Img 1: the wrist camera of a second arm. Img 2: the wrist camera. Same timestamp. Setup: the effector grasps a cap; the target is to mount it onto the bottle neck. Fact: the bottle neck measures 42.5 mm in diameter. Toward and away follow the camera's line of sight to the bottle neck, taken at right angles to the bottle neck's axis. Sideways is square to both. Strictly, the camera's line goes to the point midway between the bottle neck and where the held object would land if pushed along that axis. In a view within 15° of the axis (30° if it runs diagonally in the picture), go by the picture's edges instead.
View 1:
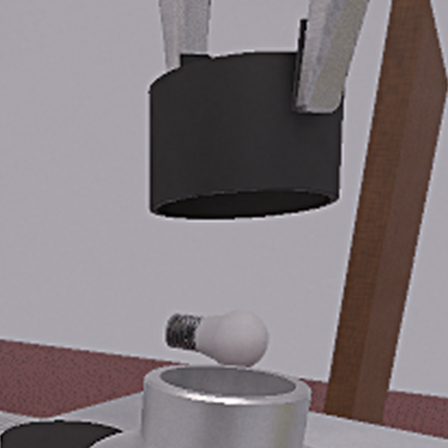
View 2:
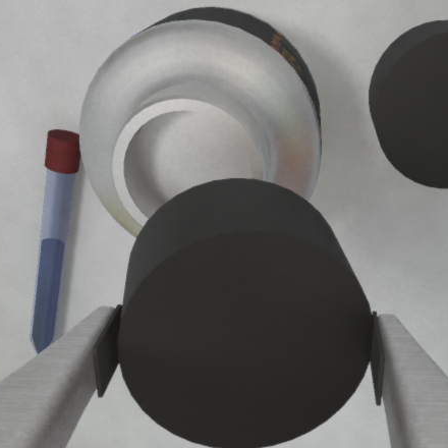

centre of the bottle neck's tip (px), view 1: [226, 380]
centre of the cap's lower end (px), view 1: [241, 206]
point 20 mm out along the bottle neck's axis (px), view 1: [236, 300]
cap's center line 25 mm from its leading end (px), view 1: [243, 102]
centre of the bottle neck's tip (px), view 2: [187, 175]
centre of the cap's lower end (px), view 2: [237, 281]
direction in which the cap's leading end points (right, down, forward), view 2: [-0.15, -0.48, 0.87]
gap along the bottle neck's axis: 41.9 mm
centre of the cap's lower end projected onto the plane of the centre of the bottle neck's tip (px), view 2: [251, 214]
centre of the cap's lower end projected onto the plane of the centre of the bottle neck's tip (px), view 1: [223, 364]
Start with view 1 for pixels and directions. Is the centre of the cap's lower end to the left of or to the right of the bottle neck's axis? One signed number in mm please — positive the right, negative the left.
-1.4
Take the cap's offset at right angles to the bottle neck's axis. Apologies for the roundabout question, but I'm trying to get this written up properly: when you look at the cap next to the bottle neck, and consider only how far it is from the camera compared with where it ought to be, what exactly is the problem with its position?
It's too far from the camera
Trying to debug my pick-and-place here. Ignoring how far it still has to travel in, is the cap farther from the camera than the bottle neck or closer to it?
Farther
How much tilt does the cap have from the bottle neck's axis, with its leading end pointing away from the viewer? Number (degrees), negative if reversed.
-8.3
